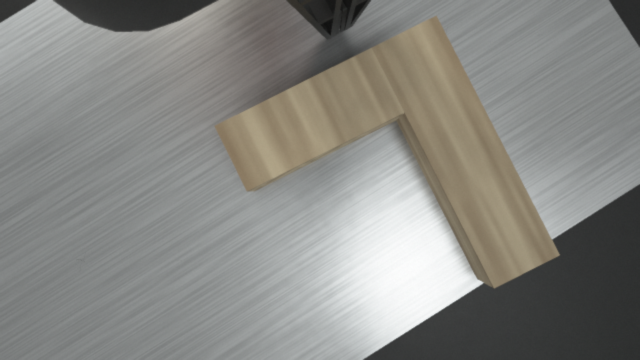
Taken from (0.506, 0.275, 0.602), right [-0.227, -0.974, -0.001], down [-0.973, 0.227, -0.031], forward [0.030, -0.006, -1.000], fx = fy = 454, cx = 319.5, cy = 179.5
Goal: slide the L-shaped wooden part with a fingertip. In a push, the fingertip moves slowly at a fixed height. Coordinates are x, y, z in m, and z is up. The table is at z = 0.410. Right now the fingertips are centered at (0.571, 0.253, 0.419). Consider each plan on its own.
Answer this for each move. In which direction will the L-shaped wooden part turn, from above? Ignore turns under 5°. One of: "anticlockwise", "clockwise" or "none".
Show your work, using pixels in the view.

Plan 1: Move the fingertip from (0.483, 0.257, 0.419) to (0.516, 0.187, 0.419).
Center of mass: (399, 141)
Path: (377, 240) to (526, 121)
Looking along the push, its line passes 0.026 m right of the center of mass.
Pushing on the right turns it counterclockwise.
Answer: anticlockwise

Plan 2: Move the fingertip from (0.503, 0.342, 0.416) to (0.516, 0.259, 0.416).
Center of mass: (399, 141)
Path: (161, 239) to (351, 161)
The line of the push goes through the center of mass.
That leaves almost no lever to turn it.
Answer: none

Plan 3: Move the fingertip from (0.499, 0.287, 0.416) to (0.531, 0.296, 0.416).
Center of mass: (399, 141)
Path: (294, 217) to (255, 146)
Looking along the push, its line passes 0.052 m left of the center of mass.
Pushing on the left turns it clockwise.
Answer: clockwise

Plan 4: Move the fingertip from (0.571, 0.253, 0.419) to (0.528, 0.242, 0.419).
Center of mass: (399, 141)
Path: (336, 26) to (387, 122)
The line of the push goes through the center of mass.
That leaves almost no lever to turn it.
Answer: none

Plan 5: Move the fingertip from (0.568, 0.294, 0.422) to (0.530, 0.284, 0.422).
Center of mass: (399, 141)
Path: (238, 54) to (284, 140)
Looking along the push, its line passes 0.041 m right of the center of mass.
Pushing on the right turns it counterclockwise.
Answer: anticlockwise

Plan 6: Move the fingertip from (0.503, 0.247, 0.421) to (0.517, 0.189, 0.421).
Center of mass: (399, 141)
Path: (391, 186) to (524, 119)
Looking along the push, its line passes 0.015 m right of the center of mass.
Pushing on the right turns it counterclockwise.
Answer: anticlockwise

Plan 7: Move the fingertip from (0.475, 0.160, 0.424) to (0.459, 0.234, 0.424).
Center of mass: (399, 141)
Path: (624, 203) to (449, 288)
Looking along the push, its line passes 0.060 m left of the center of mass.
Pushing on the left turns it clockwise.
Answer: clockwise

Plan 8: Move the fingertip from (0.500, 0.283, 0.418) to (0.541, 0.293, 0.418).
Center of mass: (399, 141)
Path: (304, 213) to (257, 119)
Looking along the push, its line passes 0.047 m left of the center of mass.
Pushing on the left turns it clockwise.
Answer: clockwise
